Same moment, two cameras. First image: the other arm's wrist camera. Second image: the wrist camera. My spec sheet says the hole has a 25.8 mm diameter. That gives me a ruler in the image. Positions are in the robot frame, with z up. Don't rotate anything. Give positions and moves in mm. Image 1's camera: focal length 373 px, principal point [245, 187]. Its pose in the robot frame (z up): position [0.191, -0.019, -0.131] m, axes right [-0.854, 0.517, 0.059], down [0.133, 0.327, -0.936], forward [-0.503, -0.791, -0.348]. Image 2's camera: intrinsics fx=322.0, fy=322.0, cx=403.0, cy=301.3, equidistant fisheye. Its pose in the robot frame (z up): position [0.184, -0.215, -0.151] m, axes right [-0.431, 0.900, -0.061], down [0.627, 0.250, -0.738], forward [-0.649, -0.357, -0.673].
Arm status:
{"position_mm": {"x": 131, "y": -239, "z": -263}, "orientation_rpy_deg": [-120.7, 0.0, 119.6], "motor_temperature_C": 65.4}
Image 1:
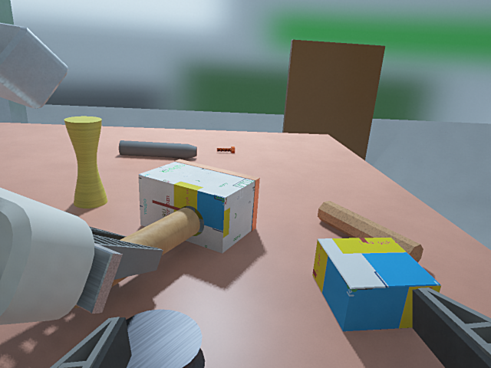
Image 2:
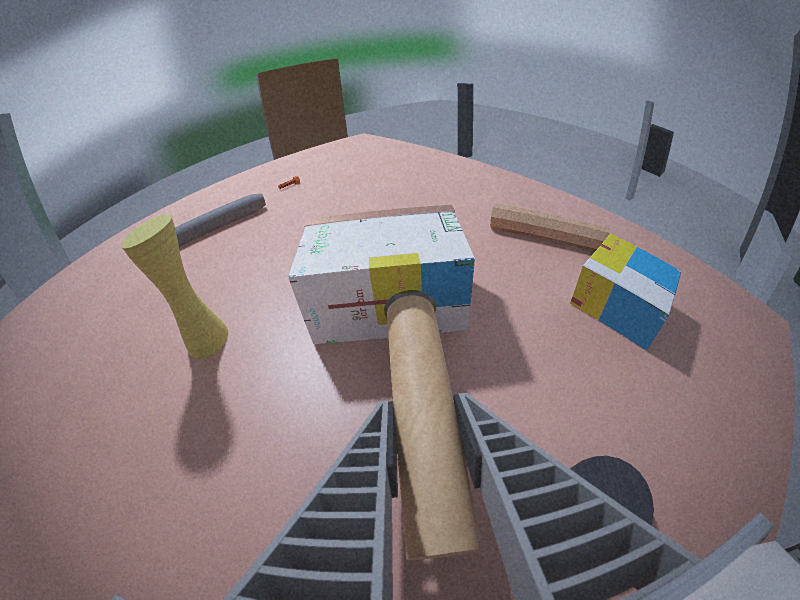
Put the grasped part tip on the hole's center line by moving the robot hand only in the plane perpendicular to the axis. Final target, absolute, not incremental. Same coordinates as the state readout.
{"x": 131, "y": -239, "z": -264}
